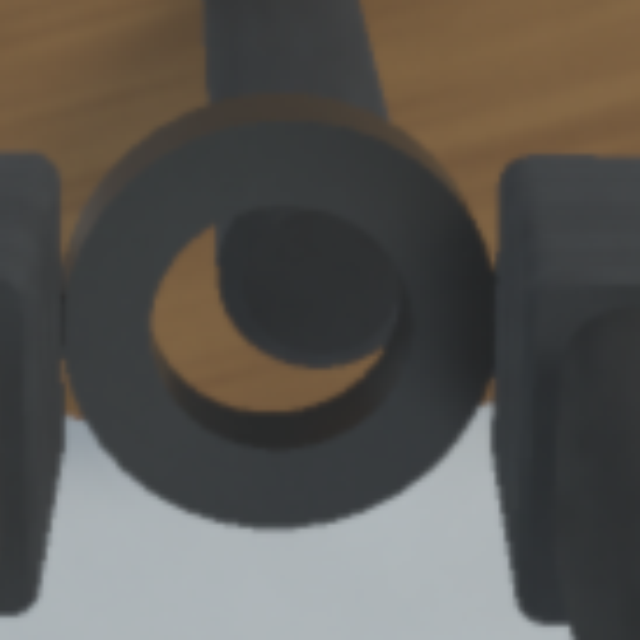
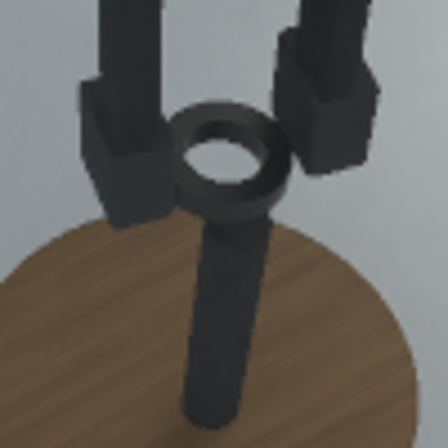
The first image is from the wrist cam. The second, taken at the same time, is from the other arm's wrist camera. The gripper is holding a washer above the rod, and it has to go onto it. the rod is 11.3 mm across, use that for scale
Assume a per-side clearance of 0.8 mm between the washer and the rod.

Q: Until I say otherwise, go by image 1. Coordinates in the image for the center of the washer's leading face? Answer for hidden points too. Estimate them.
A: (274, 294)
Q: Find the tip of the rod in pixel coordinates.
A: (321, 282)
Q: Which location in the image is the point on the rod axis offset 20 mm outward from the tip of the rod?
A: (345, 438)
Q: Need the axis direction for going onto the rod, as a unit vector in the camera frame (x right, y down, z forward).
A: [0.01, -0.28, 0.96]
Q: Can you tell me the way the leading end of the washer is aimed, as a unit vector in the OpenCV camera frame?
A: [-0.04, -0.28, 0.96]
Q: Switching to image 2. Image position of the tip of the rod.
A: (239, 215)
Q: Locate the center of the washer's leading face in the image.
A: (221, 171)
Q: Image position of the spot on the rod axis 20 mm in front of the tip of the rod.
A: (252, 129)
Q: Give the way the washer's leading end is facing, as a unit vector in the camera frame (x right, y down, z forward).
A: [-0.03, 0.53, 0.84]
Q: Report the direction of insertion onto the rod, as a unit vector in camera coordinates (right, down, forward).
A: [0.01, 0.52, 0.85]
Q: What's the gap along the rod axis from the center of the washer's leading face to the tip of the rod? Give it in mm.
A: 8.7 mm
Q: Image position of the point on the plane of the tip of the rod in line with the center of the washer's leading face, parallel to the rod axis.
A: (216, 207)
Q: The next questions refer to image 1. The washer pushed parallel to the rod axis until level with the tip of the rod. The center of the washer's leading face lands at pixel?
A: (267, 234)
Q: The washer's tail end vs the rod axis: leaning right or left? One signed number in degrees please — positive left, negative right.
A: -3
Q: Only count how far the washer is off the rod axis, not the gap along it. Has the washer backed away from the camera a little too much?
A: No
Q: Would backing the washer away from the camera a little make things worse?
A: No
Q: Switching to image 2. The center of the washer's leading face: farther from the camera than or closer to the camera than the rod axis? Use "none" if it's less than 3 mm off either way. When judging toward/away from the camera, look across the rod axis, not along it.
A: none
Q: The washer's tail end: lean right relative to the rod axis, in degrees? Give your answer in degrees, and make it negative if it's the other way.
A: +2
